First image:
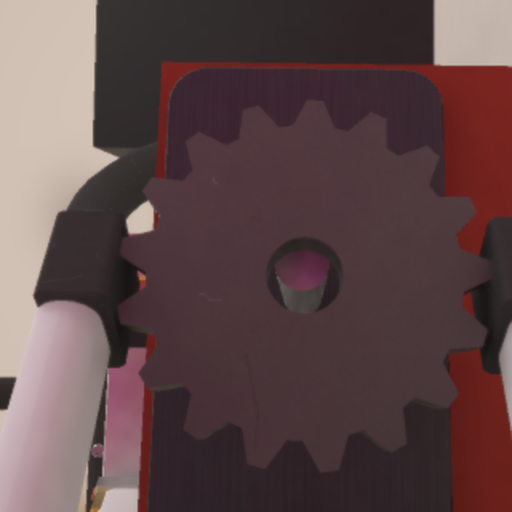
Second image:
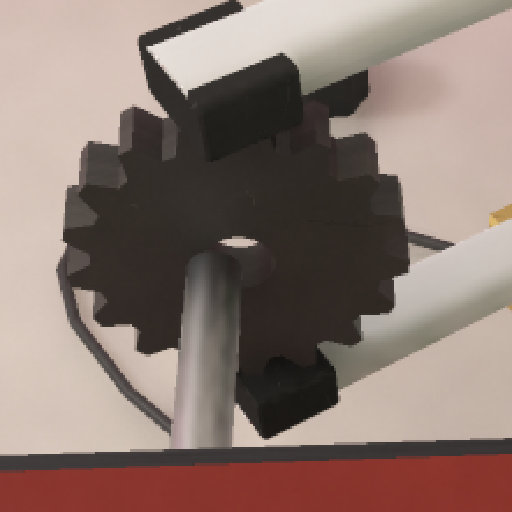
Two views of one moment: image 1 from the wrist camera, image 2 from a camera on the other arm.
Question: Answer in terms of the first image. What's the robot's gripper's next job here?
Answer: Swing the grasped gear's rear end 3° down in the image, pivoting on its leading end. Move the grasped gear 3.7 mm up in the image. Then slide it straight on.
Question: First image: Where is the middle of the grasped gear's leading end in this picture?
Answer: (303, 285)
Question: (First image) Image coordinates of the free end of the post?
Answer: (302, 263)
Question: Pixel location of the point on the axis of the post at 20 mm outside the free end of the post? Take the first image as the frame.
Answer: (301, 243)
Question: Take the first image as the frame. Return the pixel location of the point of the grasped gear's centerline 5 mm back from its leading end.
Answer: (304, 279)
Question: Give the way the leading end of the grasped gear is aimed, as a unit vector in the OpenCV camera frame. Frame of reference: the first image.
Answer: [-0.01, 0.27, 0.96]
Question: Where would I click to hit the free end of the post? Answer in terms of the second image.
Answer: (215, 270)
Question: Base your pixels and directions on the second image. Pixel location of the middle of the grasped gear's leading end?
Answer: (239, 263)
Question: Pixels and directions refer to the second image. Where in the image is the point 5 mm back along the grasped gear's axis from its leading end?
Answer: (239, 240)
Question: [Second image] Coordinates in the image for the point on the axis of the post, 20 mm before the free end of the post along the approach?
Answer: (222, 181)
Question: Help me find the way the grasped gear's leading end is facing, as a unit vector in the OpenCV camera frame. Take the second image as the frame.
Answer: [0.10, 0.82, -0.56]
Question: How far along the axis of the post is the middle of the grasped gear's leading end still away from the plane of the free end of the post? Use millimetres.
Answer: 1.8 mm
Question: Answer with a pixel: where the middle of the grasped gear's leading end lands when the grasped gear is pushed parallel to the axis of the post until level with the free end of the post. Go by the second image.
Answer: (238, 271)
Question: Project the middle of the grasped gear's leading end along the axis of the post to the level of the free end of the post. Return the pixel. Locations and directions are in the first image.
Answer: (303, 286)
